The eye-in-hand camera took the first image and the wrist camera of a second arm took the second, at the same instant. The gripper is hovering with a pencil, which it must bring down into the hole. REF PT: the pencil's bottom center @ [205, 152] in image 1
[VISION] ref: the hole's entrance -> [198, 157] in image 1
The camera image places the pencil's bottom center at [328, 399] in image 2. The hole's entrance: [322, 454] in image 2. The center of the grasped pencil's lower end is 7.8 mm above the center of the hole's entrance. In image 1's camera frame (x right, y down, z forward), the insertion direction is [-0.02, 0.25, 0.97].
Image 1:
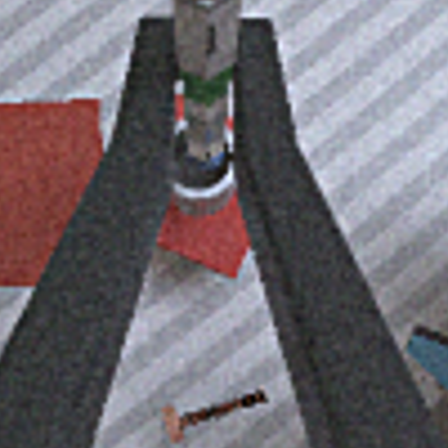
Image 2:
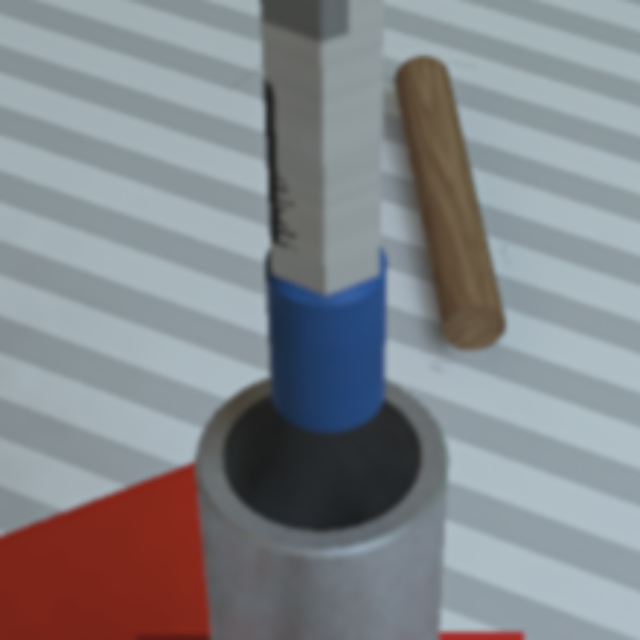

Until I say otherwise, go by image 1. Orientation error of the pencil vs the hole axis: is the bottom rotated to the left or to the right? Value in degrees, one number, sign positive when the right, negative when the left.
0.0

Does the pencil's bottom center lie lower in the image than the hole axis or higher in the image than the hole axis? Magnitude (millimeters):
0.1 mm lower

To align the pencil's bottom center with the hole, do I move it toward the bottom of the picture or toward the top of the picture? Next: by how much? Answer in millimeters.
0.1 mm up

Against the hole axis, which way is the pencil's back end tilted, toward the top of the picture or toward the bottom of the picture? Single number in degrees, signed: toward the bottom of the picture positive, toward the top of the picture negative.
-0.1

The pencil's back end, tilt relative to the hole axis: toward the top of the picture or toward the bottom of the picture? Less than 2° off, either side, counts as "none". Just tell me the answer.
none
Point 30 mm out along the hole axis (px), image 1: [197, 137]
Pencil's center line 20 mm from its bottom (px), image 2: [325, 195]
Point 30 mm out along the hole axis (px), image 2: [316, 157]
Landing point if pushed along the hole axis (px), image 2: [329, 467]
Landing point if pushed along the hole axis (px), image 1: [205, 157]
